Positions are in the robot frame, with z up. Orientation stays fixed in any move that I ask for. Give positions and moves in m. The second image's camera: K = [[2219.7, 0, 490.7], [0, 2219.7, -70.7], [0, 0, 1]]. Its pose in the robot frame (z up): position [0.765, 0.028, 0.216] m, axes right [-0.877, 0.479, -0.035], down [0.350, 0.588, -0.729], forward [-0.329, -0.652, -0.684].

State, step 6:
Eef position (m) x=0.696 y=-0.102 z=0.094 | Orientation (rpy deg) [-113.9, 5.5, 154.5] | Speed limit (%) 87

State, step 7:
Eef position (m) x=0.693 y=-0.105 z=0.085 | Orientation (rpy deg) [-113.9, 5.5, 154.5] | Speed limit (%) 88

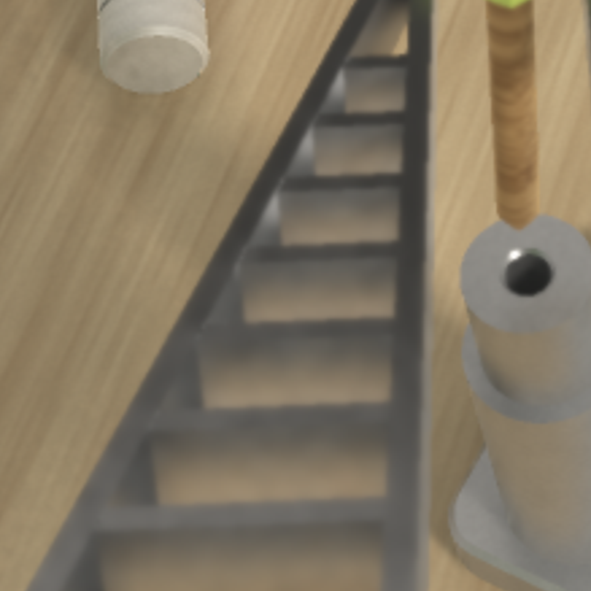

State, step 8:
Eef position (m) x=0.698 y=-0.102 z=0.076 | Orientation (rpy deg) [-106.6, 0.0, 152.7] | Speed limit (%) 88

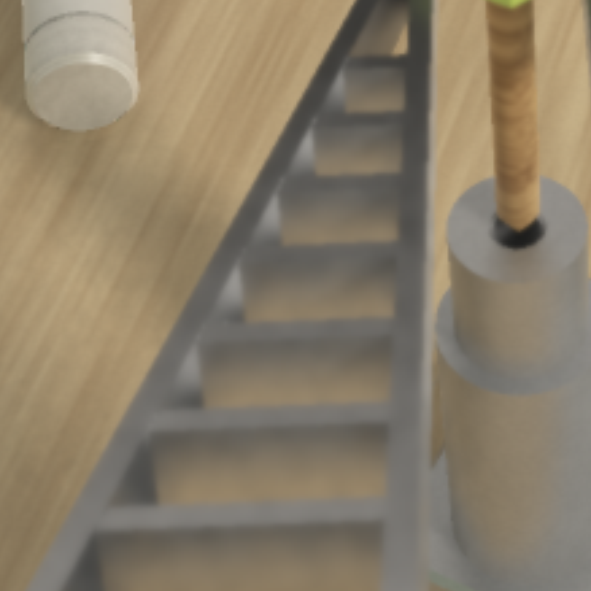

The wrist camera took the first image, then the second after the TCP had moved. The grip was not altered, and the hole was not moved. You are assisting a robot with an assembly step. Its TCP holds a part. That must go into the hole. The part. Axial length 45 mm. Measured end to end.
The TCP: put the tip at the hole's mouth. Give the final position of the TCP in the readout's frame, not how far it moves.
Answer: x=0.698 y=-0.102 z=0.076
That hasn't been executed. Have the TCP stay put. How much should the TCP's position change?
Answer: x=0.000 y=0.000 z=0.000
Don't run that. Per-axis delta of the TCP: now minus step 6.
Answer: x=0.002 y=0.000 z=-0.018
